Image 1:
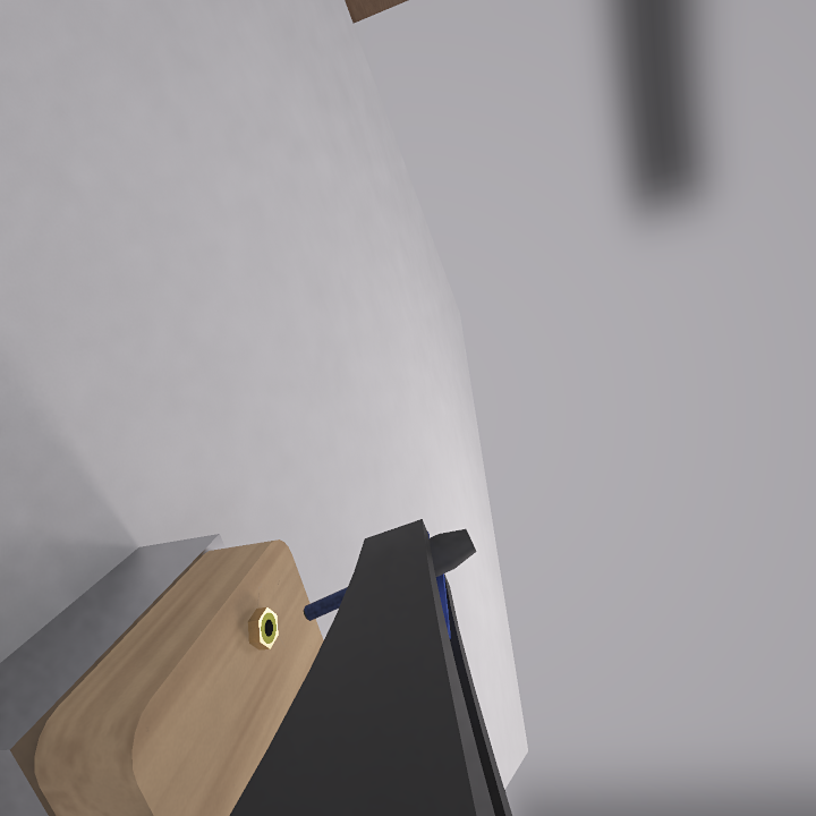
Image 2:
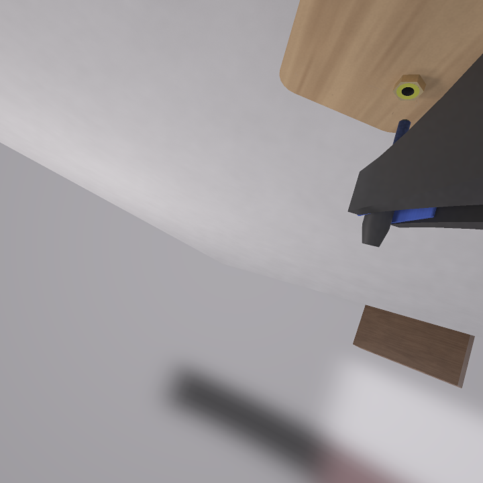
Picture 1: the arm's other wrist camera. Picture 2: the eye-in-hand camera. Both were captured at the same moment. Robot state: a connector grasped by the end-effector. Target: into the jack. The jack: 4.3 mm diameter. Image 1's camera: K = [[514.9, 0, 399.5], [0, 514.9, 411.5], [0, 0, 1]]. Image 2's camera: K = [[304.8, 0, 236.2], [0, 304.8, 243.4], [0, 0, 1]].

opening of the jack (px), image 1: (268, 627)
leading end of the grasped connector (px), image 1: (305, 614)
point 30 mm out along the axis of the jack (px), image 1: (374, 616)
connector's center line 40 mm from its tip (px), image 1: (446, 551)
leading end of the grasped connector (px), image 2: (405, 120)
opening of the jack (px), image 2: (407, 91)
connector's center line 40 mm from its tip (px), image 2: (375, 227)
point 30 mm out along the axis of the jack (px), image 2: (384, 160)
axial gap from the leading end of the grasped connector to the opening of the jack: 11.8 mm
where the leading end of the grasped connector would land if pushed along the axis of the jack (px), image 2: (414, 94)
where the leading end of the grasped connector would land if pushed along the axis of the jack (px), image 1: (265, 618)

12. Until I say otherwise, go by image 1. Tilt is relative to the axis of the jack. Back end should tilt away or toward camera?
toward

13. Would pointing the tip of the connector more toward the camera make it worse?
Yes

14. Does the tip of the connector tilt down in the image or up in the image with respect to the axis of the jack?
down

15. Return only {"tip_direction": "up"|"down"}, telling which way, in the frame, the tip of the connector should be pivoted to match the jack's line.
{"tip_direction": "up"}

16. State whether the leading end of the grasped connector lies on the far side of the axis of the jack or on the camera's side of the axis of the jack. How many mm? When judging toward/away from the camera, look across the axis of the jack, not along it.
camera's side, 1.4 mm

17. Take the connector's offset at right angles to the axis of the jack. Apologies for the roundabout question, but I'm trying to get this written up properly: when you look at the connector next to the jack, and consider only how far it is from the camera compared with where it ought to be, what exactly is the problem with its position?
It's too close to the camera

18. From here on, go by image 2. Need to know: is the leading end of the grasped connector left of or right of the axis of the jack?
right

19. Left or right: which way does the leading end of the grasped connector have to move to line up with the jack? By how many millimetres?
left, 2.5 mm
